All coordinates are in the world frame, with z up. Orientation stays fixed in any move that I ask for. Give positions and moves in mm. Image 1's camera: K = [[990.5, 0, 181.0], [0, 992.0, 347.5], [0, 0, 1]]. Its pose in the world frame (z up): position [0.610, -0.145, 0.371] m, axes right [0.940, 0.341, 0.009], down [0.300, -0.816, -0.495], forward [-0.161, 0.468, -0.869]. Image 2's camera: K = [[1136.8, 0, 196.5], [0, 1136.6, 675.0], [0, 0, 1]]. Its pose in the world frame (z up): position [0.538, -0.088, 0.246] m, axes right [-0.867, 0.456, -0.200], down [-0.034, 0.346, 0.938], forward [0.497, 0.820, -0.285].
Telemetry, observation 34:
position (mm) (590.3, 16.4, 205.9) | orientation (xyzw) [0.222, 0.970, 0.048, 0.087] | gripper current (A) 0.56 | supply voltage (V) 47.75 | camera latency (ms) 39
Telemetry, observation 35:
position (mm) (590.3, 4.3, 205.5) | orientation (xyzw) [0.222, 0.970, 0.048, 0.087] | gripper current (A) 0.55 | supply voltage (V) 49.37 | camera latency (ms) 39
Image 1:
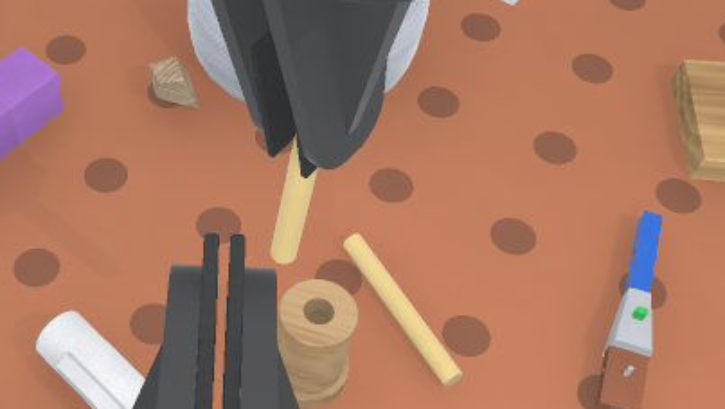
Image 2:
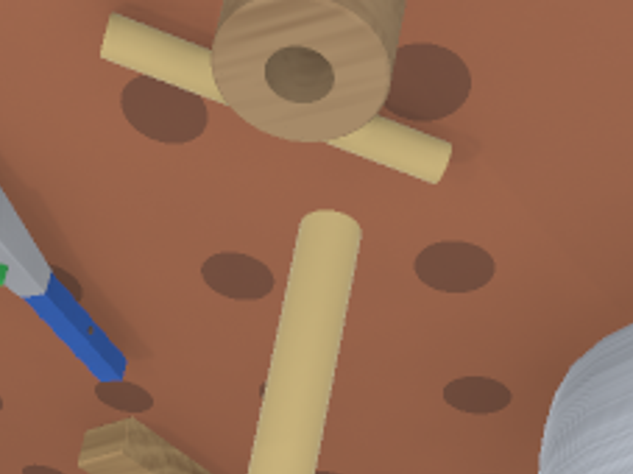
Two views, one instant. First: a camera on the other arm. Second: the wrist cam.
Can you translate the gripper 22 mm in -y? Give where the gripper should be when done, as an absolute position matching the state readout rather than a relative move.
(590.3, -17.7, 205.5)
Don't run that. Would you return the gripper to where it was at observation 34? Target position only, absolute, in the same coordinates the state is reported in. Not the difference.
(590.3, 16.4, 205.9)
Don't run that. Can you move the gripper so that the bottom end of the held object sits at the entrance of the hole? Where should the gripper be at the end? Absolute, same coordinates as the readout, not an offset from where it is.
(602.1, 10.0, 175.5)
